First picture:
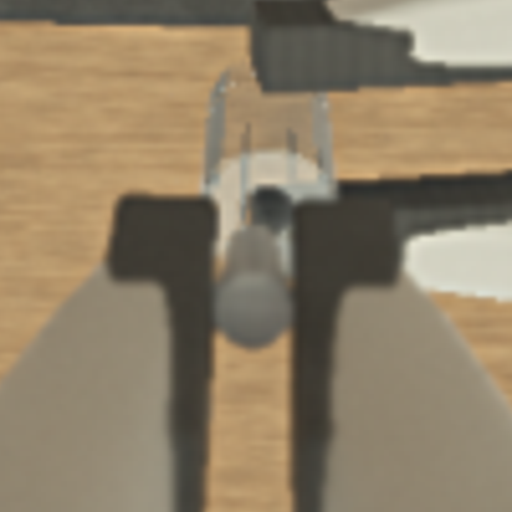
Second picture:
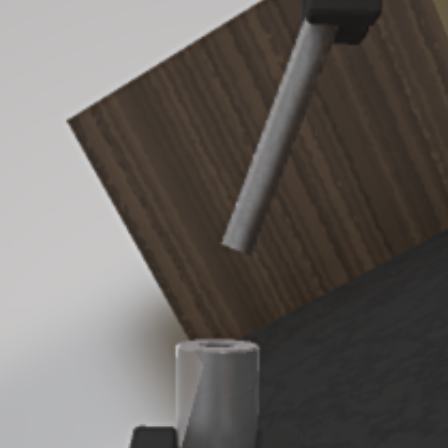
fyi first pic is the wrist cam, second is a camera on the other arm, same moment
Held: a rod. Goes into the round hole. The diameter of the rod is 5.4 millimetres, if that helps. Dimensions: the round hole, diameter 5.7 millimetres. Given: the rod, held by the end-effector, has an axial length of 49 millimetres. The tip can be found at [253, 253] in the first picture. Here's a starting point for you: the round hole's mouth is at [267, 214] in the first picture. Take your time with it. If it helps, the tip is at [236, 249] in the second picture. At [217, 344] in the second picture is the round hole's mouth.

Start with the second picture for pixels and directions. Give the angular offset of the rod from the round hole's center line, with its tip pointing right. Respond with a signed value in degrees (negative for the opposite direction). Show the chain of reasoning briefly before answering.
Tip at [236, 249]
30 mm back along its center line: [306, 64]
If it were straight, that would be at [239, 50]
The difference has a component of 66.6 px right
At about 6.36 px/mm, that's 66.6 / 6.36 = 10.5 mm
Its back end leans asin(10.5 / 30) = 20° that way, so its tip points left
Answer: -20
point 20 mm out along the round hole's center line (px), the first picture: [267, 302]
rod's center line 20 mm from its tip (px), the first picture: [253, 272]
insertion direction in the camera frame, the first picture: [-0.01, -0.46, 0.89]
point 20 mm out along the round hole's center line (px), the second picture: [218, 222]
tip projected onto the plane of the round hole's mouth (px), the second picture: [235, 343]
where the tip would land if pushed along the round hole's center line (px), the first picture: [254, 187]
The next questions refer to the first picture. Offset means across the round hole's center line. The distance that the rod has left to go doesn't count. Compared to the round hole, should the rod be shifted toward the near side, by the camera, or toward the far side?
Toward the far side, 3.0 mm.
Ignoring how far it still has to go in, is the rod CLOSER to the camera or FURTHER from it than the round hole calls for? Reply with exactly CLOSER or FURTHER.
CLOSER
